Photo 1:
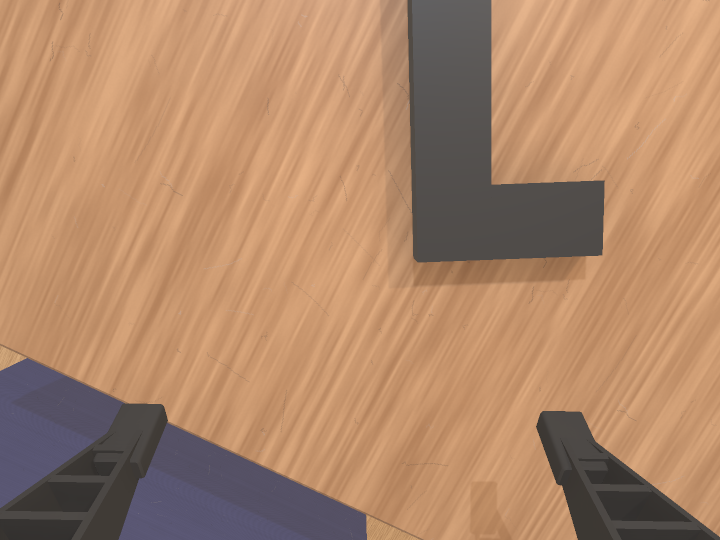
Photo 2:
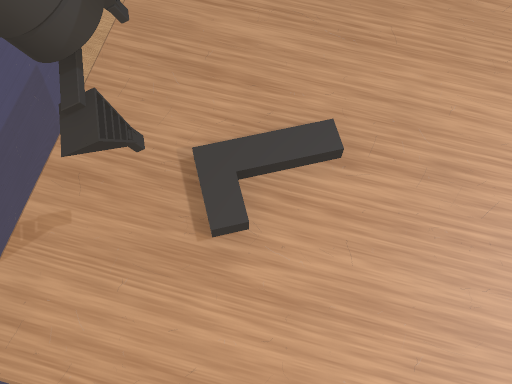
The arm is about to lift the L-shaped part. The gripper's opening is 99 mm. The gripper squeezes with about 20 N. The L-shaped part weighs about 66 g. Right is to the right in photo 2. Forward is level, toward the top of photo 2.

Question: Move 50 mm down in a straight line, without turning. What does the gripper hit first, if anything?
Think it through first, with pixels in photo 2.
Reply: Path of the gripper's tip: [132, 76] to [143, 115]
Height above the table: 84 mm to 34 mm
Nothing is in the way.
Answer: Nothing
